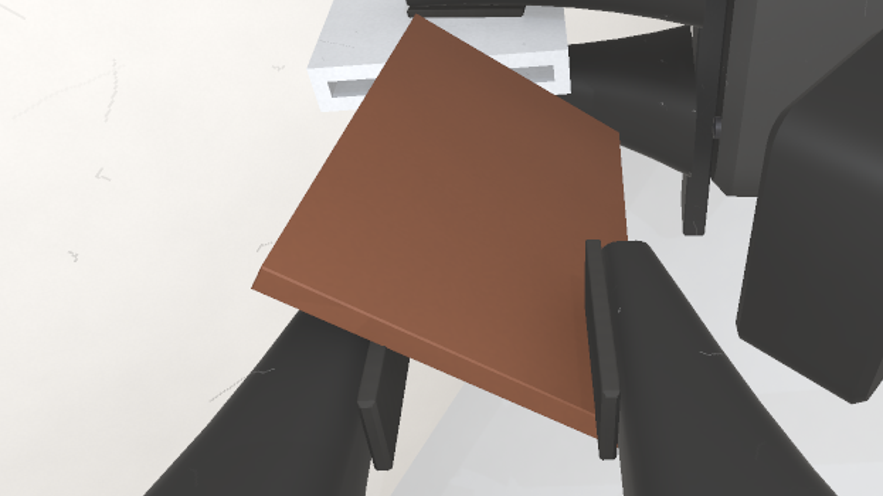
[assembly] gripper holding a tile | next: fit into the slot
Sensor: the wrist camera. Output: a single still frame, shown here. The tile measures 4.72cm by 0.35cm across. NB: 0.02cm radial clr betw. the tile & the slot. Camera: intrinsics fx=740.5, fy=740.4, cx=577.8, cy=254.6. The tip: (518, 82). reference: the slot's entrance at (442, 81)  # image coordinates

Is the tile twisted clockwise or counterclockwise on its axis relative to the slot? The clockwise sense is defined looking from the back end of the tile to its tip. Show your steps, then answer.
Across its tip, its midline runs from (412, 20) to (614, 138)
Matched to the slot, that would run from (403, 87) to (634, 77)
So it's rolled about 35° clockwise
Answer: Clockwise
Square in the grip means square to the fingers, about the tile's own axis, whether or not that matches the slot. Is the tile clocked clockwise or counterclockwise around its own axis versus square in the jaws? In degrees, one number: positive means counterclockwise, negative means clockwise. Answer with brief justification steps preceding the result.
Across its tip, its midline runs from (412, 20) to (614, 138)
Square in the fingers, that would run from (402, 81) to (633, 82)
So it's rolled about 32° clockwise
Answer: -32
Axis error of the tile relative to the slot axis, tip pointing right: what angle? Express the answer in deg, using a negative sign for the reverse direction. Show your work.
Tip at (518, 82)
50 mm back along its center line: (492, 211)
If it were straight, that would be at (519, 250)
The difference has a component of 30.8 px left
At about 6.61 px/mm, that's 30.8 / 6.61 = 4.7 mm
Its back end leans asin(4.7 / 50) = 5° that way, so its tip points right
Answer: +5
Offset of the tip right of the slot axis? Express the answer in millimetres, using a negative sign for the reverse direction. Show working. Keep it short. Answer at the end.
Tip at (518, 82), slot at (442, 81)
Gap along the axis ≈ 6.2 mm
Pushed straight in, it lands at (518, 66)
Its miss has a component of 75.0 px right
Scale that way ≈ 4.8 px/mm
Offset = 75.0 / 4.8 = 15.6 mm
Answer: +15.6
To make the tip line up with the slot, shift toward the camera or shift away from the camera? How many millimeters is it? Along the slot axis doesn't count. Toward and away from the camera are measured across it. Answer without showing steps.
Away, 5.2 mm
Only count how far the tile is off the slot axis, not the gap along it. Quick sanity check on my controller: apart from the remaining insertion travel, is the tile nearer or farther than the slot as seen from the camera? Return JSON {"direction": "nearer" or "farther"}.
{"direction": "nearer"}
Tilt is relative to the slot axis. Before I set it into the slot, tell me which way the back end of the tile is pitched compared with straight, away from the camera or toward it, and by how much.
Toward the camera by 8°
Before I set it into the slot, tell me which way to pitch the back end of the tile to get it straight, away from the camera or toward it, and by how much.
Away from the camera by 8°
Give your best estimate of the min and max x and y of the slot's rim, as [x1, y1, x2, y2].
[327, 65, 554, 97]
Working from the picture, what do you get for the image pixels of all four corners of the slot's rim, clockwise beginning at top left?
(327, 81), (553, 65), (554, 81), (332, 97)
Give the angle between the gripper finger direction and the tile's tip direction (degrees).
5 degrees
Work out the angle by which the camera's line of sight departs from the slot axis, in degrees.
31 degrees
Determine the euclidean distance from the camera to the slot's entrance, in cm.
16.3 cm
